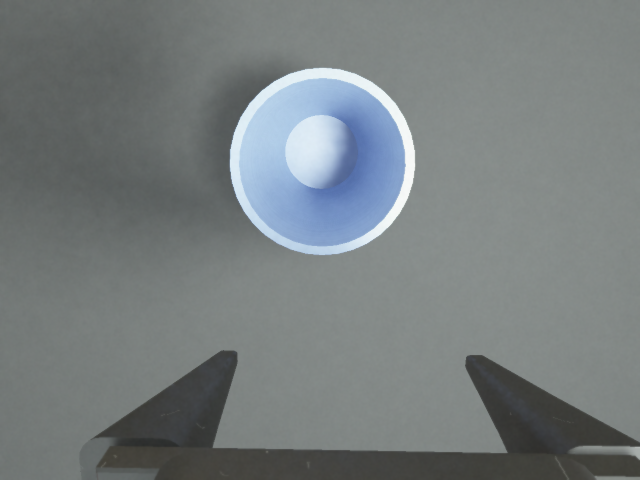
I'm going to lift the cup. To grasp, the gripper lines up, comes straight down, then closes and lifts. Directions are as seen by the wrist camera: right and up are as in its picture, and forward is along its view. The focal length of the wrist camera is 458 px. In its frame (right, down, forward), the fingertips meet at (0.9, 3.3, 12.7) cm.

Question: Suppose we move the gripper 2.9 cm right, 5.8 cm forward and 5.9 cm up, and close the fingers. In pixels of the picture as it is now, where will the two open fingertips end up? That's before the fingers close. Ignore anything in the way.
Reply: (335, 173) and (492, 177)

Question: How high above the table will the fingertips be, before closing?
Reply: 9.7 cm

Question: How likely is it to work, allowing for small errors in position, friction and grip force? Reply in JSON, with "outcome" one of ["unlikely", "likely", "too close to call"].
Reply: {"outcome": "too close to call"}
